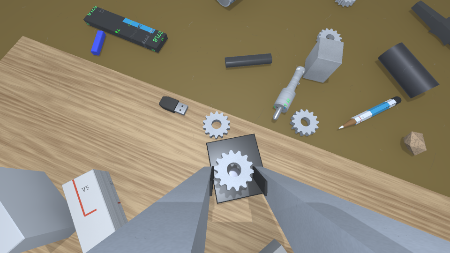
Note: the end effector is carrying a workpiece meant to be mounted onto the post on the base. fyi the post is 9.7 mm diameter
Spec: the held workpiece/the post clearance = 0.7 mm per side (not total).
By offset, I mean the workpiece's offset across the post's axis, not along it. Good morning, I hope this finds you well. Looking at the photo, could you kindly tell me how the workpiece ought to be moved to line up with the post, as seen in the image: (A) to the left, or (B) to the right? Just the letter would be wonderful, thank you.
B
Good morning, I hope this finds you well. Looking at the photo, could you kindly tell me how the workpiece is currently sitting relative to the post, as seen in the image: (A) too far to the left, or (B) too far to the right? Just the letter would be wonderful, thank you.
A
